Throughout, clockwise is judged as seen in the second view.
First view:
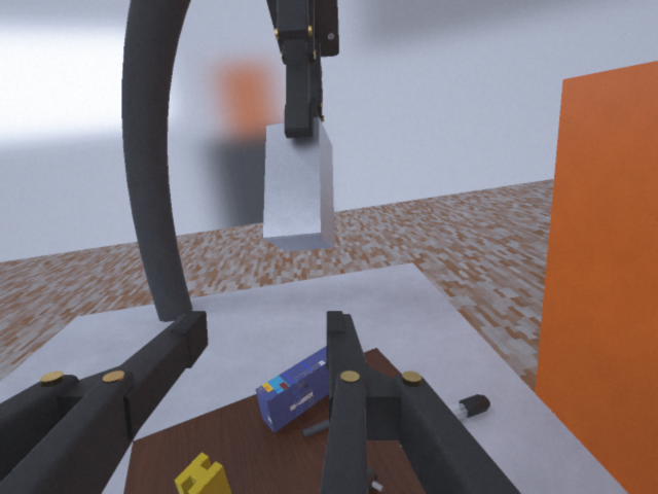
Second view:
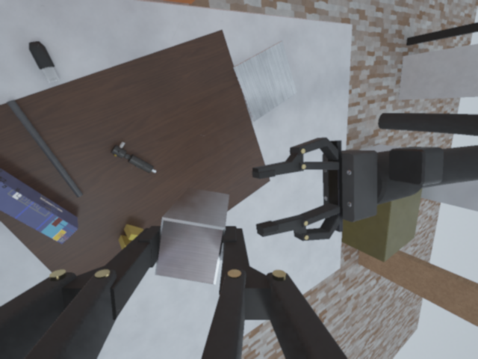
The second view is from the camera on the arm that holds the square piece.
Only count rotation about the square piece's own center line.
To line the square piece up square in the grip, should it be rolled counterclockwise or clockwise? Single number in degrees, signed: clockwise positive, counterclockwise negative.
-10

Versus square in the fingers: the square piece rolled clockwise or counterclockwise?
Clockwise
